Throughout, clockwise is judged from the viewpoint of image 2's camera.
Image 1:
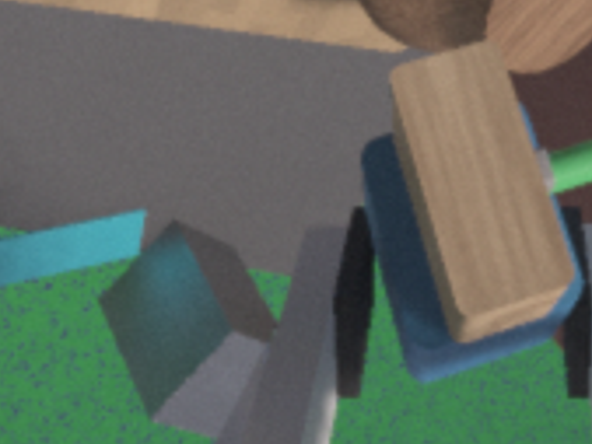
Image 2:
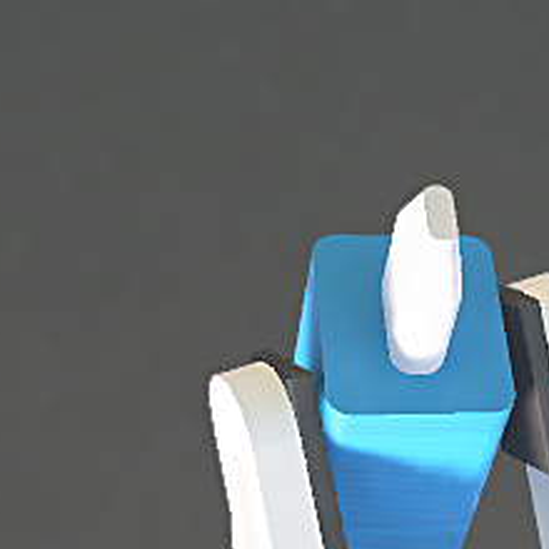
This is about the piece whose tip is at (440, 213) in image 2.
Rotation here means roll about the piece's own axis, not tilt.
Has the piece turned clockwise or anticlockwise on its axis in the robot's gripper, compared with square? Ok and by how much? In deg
18 degrees clockwise

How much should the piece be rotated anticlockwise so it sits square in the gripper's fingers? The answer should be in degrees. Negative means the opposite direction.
18
